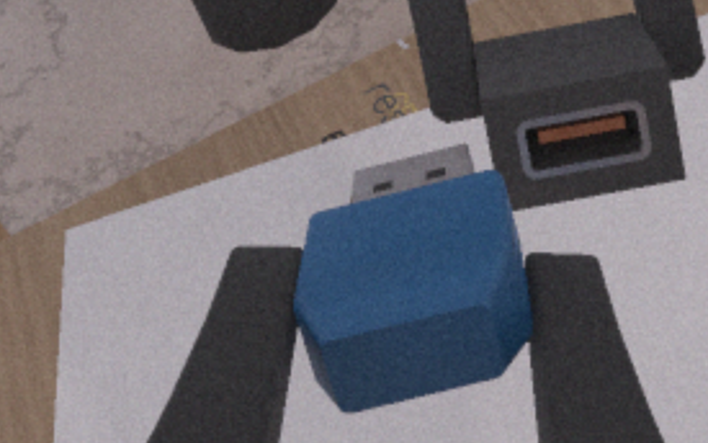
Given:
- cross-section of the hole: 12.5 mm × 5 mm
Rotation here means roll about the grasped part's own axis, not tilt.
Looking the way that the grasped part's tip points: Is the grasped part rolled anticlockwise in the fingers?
Yes

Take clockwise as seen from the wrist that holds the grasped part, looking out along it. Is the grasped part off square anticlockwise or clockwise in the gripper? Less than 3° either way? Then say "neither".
Anticlockwise

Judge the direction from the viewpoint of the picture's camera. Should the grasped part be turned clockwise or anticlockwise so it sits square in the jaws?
Clockwise

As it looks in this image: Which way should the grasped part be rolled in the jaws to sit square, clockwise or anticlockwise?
Clockwise
